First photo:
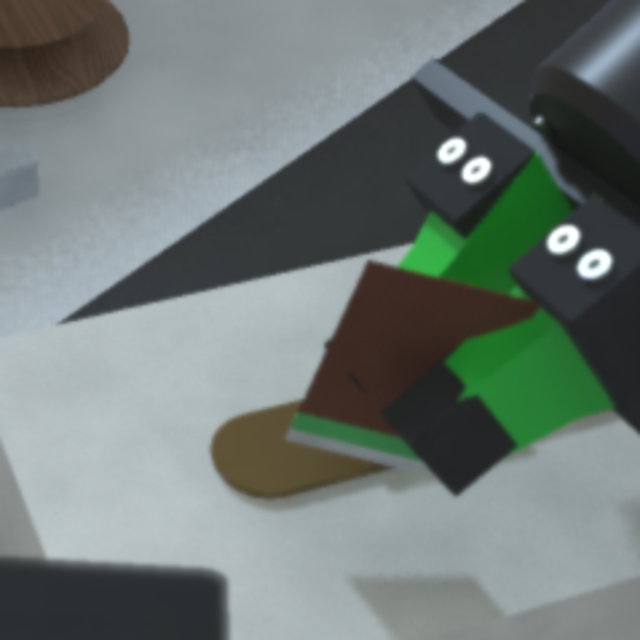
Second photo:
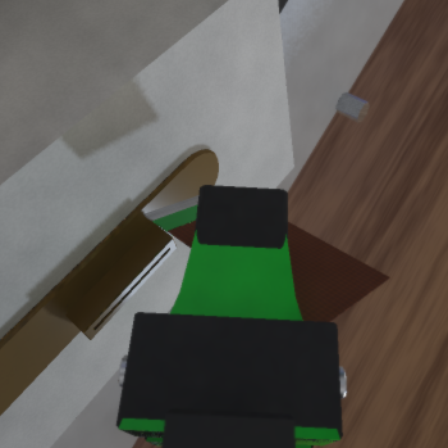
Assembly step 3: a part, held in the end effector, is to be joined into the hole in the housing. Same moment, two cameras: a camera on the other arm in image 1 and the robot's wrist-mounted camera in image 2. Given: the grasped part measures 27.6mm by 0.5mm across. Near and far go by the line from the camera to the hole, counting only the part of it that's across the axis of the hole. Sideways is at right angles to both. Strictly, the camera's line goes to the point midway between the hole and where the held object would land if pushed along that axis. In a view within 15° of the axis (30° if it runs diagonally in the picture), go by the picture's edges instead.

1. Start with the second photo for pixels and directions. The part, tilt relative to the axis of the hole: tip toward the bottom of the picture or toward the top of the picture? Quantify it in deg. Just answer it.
down, 1°
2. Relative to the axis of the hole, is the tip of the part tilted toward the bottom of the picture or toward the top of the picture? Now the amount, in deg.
down, 1°
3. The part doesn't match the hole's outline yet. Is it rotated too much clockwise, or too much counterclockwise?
It's rotated too much clockwise.
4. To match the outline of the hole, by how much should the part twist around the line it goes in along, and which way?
Anticlockwise, 31°.
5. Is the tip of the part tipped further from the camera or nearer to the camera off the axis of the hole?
further
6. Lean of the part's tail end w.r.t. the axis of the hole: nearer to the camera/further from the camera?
nearer
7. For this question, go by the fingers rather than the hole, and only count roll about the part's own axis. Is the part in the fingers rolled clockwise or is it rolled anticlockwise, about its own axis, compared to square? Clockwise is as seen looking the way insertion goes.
clockwise
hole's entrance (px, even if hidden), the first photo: (419, 378)
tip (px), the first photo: (354, 455)
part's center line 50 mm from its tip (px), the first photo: (444, 300)
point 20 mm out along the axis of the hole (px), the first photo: (440, 305)
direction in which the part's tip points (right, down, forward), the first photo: [-0.11, 0.42, 0.90]
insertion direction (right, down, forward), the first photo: [-0.01, 0.60, 0.80]
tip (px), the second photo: (186, 200)
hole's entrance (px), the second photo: (133, 287)
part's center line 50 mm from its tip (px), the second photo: (336, 292)
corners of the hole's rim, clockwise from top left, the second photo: (168, 249), (169, 250), (96, 328), (94, 327)
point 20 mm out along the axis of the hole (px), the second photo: (184, 332)
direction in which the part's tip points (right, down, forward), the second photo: [-0.71, -0.26, 0.65]
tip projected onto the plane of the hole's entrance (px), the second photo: (178, 194)
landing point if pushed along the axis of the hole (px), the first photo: (352, 466)
